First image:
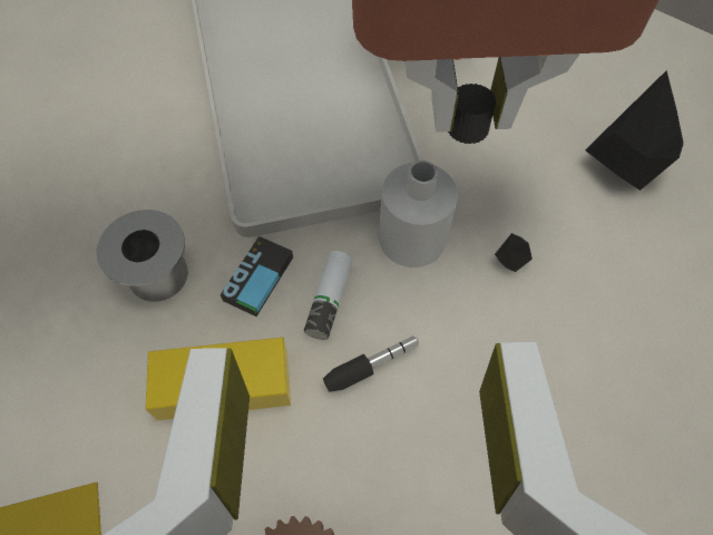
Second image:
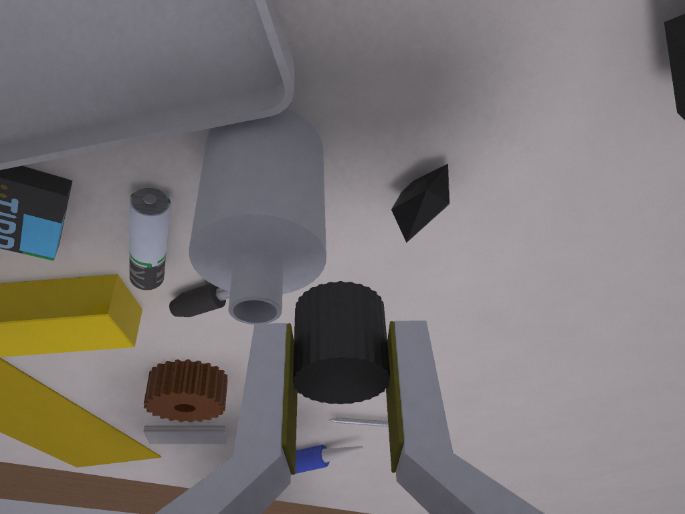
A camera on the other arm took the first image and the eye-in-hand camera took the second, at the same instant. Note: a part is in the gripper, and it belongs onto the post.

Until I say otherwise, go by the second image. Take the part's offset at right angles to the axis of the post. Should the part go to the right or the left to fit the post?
It should go to the left.
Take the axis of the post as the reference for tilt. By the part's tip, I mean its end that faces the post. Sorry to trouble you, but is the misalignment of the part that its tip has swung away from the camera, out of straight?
Yes
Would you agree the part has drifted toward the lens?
Yes
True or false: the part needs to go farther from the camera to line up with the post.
True
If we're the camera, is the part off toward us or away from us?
toward us
